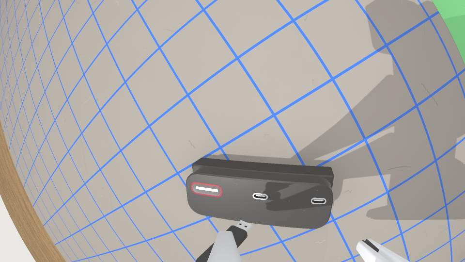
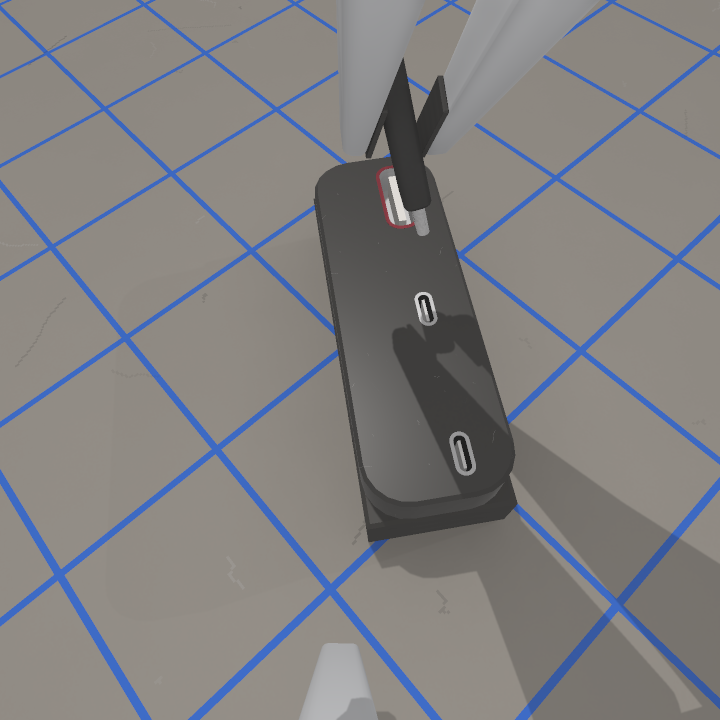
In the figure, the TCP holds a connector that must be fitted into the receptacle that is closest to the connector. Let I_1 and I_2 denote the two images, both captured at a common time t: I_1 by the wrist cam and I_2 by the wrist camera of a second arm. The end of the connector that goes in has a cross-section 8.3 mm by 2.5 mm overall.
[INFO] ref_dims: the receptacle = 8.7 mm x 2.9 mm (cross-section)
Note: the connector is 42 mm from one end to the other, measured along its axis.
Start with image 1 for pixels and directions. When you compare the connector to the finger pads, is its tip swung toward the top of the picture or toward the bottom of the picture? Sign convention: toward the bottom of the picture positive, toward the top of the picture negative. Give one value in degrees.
-19

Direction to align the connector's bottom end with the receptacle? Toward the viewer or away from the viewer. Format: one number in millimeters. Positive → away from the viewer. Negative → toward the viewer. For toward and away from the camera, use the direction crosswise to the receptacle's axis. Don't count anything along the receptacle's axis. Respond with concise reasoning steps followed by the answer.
Image 1: tip at (246, 223), receptacle at (260, 196)
Image 2: tip at (421, 226), receptacle at (425, 308)
Let g be the gap along the axis, d the offset away from image 1's camera, and s the offset to the right in image 1
s ≈ -1.4 mm
In image 1 it looks 17.4 mm out along the axis: 0.49 g + 0.87 d + 0.01 s = 17.4
In image 2 it looks -3.1 mm across the axis (right is positive): -1.0 d + 0.01 s = -3.1
Solving: g = 30.1 mm, d = 3.1 mm
So: -3.1

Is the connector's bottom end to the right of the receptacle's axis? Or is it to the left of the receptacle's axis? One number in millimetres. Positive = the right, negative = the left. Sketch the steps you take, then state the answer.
Tip at (246, 223), receptacle at (260, 196)
Gap along the axis ≈ 29.9 mm
Pushed straight in, it lands at (256, 199)
Its miss has a component of 2.1 px to the left
Scale that way ≈ 1.46 px/mm
Offset = 2.1 / 1.46 = 1.4 mm
So: -1.4

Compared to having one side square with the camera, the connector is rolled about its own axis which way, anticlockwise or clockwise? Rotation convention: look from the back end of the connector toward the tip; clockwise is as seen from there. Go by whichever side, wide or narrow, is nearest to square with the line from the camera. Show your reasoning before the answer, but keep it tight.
Across its tip, its midline runs from (240, 220) to (252, 225)
Square to the camera, that would run from (241, 218) to (251, 228)
So it's rolled about 30° anticlockwise
So: anticlockwise

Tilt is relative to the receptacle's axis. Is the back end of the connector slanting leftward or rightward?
It slants leftward.

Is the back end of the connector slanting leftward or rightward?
It slants leftward.

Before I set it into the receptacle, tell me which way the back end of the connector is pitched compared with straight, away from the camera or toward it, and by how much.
Away from the camera by 16°

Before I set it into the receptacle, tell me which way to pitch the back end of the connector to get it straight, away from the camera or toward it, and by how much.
Toward the camera by 16°

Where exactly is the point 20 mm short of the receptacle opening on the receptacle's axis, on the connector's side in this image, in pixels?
(254, 211)

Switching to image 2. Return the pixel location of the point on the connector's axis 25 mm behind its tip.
(396, 111)

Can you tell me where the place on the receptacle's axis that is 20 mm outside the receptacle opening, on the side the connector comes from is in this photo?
(431, 261)

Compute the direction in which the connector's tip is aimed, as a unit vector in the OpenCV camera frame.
[0.26, 0.69, 0.68]

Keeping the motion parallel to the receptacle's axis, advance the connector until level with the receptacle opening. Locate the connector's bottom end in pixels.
(414, 302)
